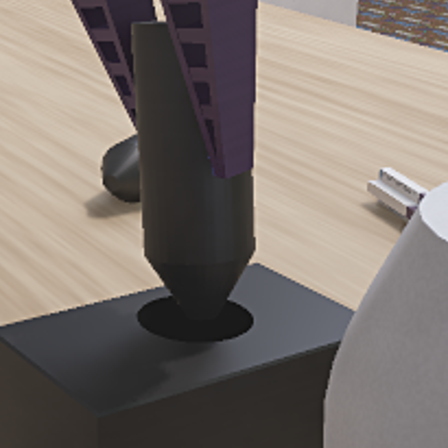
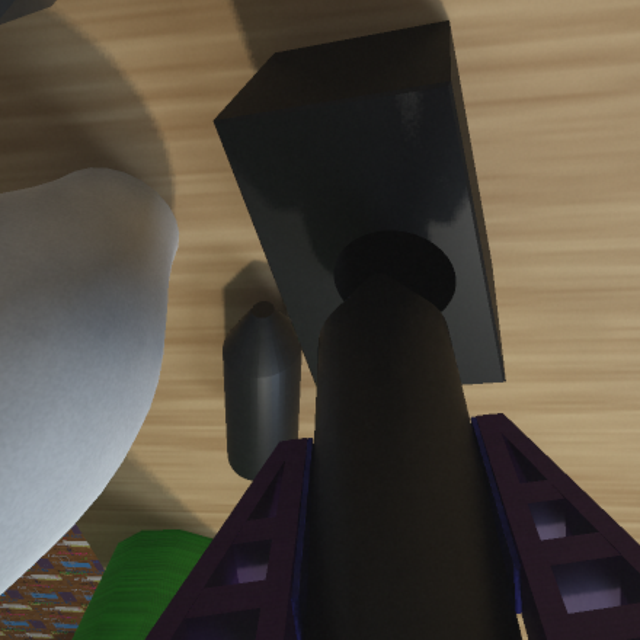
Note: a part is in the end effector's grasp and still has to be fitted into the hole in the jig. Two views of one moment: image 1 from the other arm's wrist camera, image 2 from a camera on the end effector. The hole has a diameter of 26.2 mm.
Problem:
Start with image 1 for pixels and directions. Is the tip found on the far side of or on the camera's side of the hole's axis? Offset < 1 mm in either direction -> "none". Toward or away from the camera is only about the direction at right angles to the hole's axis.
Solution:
camera's side
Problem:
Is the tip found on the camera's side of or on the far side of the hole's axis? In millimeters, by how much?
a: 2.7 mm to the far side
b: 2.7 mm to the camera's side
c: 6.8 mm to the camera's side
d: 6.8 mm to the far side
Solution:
b
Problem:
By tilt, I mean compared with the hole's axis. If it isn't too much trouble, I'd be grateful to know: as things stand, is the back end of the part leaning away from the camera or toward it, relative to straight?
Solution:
Away
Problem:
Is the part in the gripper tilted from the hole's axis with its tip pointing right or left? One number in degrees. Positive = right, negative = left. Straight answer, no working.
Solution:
5
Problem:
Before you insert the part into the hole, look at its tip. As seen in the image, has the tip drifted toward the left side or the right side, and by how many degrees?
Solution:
The right side, 5 degrees
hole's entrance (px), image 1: (195, 317)
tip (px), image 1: (202, 316)
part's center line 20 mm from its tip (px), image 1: (198, 228)
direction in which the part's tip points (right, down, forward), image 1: [0.07, 0.97, 0.21]
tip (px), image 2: (378, 286)
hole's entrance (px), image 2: (394, 280)
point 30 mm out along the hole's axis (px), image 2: (378, 409)
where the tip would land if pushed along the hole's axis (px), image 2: (379, 280)
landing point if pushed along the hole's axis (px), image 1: (202, 322)
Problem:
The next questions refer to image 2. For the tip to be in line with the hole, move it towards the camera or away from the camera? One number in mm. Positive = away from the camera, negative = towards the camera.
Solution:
-0.7
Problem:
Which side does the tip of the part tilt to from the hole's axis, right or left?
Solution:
left
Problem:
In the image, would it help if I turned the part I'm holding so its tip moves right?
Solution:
Yes
